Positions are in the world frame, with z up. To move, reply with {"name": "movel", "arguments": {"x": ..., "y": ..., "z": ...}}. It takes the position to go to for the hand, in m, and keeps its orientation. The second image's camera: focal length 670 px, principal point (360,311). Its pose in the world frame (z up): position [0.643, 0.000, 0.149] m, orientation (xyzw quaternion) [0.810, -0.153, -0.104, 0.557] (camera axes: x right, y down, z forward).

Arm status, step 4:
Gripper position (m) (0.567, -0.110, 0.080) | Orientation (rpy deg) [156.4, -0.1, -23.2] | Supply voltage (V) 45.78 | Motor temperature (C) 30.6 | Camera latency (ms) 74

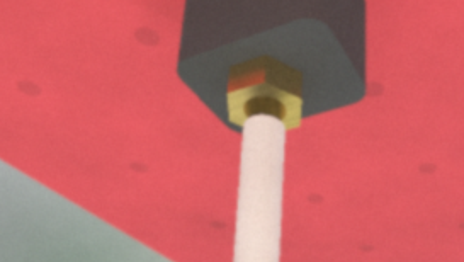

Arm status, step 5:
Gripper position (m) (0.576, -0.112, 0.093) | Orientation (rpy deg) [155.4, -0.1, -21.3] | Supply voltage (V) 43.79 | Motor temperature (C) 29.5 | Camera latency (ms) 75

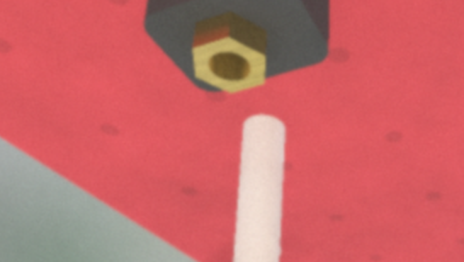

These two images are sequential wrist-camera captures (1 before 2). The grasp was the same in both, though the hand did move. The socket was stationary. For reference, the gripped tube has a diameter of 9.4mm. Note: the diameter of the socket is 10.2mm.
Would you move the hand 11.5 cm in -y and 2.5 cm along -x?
{"name": "movel", "arguments": {"x": 0.551, "y": -0.227, "z": 0.093}}

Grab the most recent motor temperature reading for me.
29.5 C
